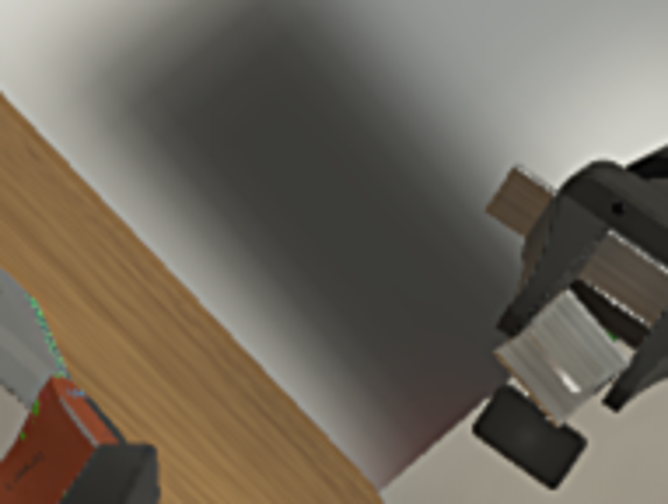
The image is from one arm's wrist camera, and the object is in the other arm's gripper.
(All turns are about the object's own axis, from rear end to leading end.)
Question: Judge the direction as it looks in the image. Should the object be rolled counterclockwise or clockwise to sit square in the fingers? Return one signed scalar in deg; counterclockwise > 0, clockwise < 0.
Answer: +14
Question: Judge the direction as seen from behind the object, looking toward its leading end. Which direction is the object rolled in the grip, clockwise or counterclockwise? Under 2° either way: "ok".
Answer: counterclockwise
